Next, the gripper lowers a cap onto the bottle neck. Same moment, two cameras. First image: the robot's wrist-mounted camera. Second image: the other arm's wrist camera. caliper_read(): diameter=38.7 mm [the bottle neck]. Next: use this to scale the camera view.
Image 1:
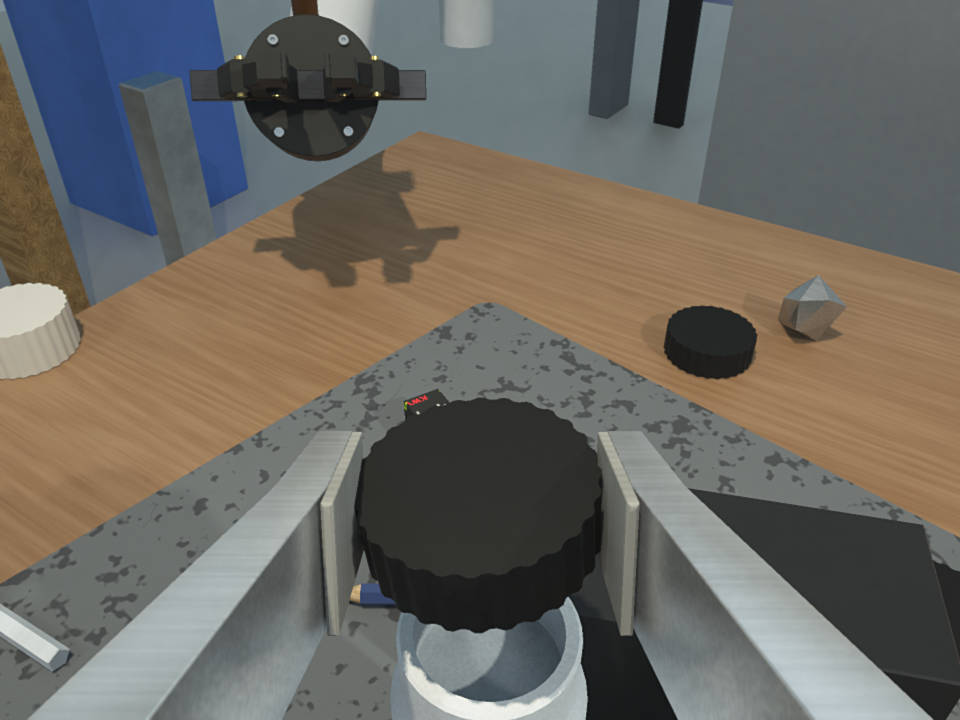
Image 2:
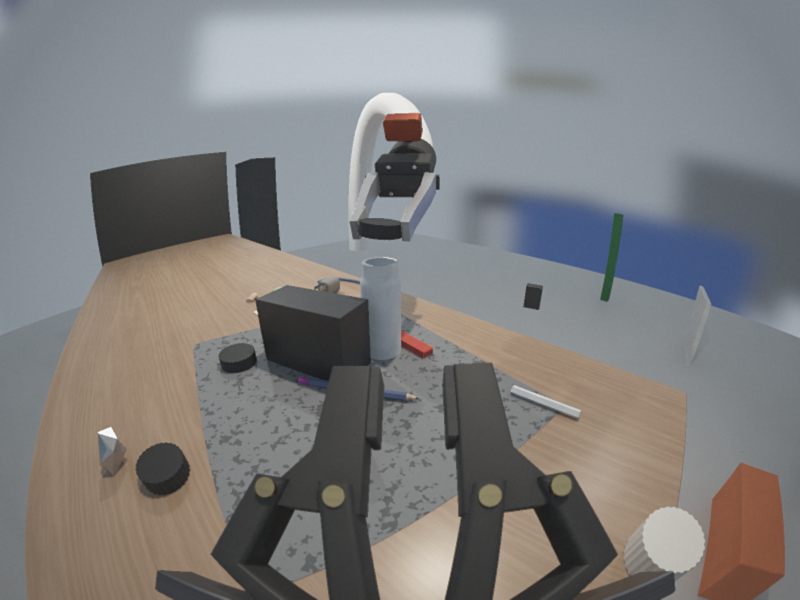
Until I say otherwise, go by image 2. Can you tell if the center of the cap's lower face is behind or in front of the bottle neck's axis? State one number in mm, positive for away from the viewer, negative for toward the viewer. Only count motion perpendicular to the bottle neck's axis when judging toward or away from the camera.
-2.3

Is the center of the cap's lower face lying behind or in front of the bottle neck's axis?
in front
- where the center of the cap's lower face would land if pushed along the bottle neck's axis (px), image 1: (482, 621)
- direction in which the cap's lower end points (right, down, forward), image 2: [-0.09, 0.92, 0.39]
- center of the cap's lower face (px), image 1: (483, 531)
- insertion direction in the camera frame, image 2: [0.00, 0.93, 0.37]
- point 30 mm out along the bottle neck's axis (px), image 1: (490, 533)

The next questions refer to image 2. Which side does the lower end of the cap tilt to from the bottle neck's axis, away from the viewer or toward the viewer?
away

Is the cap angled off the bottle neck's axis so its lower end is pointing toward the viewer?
no

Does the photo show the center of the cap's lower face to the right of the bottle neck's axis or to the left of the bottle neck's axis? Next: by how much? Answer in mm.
0.8 mm right

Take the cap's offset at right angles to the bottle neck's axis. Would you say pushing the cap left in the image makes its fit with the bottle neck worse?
No
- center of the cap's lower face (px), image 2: (380, 235)
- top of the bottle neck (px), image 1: (489, 630)
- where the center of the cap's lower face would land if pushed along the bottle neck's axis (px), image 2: (381, 262)
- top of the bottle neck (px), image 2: (380, 261)

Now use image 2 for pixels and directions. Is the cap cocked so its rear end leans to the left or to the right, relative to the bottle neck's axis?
right

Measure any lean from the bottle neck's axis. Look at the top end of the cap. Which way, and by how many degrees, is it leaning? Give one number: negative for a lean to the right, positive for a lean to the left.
-5°
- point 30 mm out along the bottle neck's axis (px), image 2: (379, 233)

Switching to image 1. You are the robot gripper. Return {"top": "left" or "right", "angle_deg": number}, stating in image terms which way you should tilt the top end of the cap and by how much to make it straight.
{"top": "right", "angle_deg": 5}

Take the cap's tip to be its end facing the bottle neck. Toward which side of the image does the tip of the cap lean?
Right
